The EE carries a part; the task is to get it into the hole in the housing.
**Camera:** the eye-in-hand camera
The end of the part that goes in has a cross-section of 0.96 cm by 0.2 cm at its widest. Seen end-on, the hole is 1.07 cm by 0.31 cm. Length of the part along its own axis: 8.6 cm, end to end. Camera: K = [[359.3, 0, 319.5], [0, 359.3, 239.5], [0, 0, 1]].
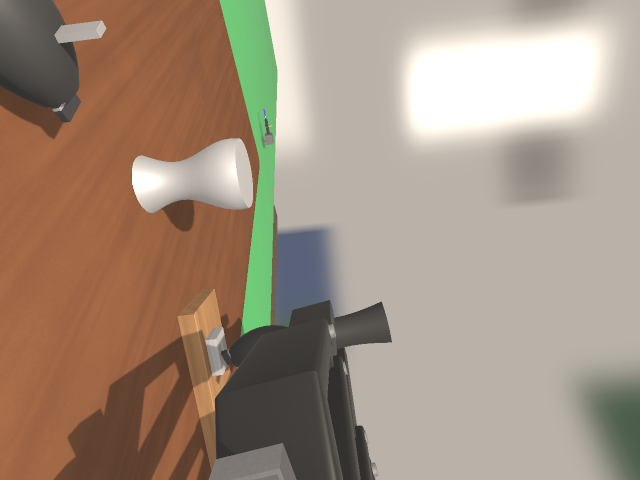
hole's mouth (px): x=223, y=350
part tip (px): x=224, y=358
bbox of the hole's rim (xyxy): [220, 340, 225, 360]
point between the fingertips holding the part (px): x=320, y=333
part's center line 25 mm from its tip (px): x=270, y=347
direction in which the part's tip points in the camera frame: [-0.97, 0.23, 0.06]
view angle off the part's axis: 69 degrees
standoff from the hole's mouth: 2 mm
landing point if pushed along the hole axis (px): x=221, y=358
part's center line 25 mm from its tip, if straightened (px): x=271, y=353
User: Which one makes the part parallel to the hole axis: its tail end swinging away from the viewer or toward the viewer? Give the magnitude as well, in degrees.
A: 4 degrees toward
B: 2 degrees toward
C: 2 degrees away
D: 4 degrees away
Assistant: D
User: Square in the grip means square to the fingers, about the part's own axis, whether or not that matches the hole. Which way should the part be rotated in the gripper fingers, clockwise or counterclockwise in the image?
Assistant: Clockwise
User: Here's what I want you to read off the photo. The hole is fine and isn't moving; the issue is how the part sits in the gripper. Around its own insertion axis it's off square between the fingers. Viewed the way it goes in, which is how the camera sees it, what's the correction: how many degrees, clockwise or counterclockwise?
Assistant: 21 degrees clockwise
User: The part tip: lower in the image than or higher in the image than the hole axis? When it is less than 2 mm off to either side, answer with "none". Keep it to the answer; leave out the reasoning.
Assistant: lower
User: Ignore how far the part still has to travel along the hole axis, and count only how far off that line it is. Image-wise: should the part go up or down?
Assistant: Up
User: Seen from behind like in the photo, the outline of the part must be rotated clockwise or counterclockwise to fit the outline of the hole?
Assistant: clockwise
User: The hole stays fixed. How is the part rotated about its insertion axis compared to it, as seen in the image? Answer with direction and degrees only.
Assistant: counterclockwise 21 degrees
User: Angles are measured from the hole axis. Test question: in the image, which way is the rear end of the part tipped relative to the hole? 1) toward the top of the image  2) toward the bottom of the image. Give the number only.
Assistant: 1
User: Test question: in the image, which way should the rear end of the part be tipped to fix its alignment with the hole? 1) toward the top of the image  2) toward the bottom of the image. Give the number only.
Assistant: 2
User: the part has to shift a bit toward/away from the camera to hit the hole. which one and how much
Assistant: away, 3 mm
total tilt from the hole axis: 8 degrees
